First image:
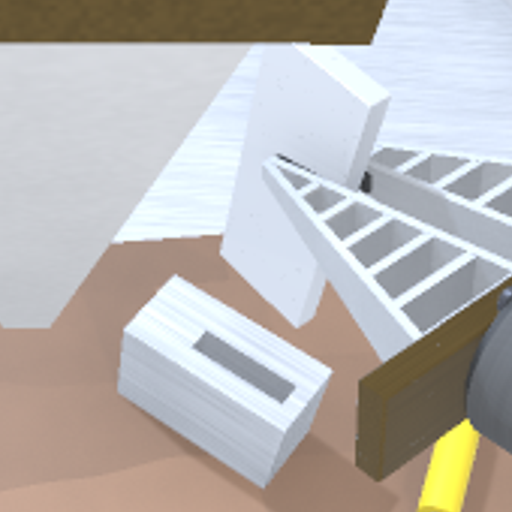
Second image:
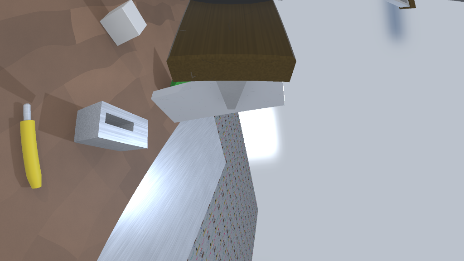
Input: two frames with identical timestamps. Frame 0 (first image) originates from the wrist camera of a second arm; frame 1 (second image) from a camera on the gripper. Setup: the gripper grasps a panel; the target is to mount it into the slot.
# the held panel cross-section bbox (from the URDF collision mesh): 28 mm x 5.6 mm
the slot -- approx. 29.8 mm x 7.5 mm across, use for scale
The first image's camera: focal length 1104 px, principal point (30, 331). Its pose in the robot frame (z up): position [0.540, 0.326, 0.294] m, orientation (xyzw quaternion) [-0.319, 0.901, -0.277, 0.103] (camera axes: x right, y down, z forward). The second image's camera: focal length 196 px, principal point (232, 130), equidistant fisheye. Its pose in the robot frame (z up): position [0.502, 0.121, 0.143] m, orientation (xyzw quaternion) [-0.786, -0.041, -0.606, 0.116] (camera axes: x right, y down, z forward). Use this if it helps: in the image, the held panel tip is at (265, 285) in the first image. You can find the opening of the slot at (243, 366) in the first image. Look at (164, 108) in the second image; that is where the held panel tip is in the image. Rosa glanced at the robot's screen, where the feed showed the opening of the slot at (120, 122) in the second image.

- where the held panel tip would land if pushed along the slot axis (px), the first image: (240, 374)

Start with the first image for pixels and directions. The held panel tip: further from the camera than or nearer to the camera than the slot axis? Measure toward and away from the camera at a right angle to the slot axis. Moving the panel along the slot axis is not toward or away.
nearer

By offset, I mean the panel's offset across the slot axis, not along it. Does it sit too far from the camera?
No.
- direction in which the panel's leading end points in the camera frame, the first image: [0.01, 0.56, 0.83]
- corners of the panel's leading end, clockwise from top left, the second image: (152, 91), (175, 115), (174, 122), (150, 99)

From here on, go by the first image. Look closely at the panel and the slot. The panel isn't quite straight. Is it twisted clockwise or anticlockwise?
clockwise
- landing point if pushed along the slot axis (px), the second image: (119, 118)
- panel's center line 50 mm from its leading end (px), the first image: (305, 142)
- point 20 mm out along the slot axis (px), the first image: (255, 325)
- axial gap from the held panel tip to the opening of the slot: 41.3 mm
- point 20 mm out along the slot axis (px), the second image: (139, 118)
